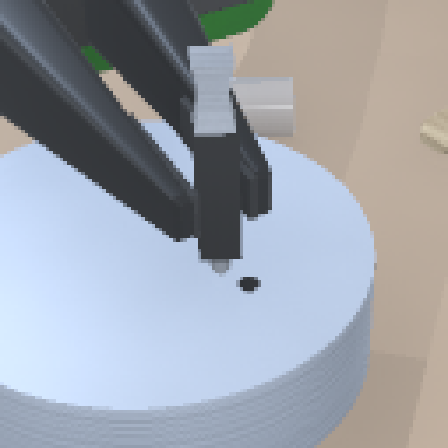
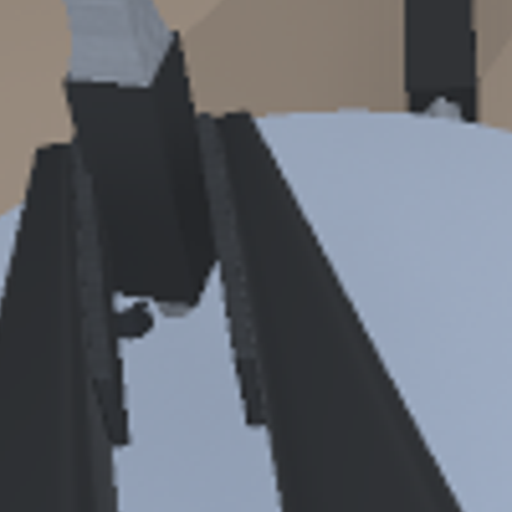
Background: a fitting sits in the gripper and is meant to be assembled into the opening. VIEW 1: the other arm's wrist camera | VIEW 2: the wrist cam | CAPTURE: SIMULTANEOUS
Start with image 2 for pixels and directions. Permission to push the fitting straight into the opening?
Not yet. Shift the fitting 4 mm left and 3 mm away from the camera. Then push it straight in.
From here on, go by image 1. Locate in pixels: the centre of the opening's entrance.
[249, 283]
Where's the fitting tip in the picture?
[220, 267]
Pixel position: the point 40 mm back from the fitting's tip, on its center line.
[212, 76]
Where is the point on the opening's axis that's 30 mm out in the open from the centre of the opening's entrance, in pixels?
[246, 146]
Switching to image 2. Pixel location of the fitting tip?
[176, 304]
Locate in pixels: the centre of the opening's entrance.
[132, 322]
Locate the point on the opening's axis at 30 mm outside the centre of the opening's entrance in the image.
[73, 96]
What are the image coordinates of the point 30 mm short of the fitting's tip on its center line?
[122, 65]
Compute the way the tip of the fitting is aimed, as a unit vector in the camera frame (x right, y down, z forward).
[0.26, 0.73, 0.64]
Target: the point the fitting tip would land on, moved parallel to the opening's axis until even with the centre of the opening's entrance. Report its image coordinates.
[183, 332]
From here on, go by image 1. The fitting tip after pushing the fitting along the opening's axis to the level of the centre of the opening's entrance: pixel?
[221, 284]
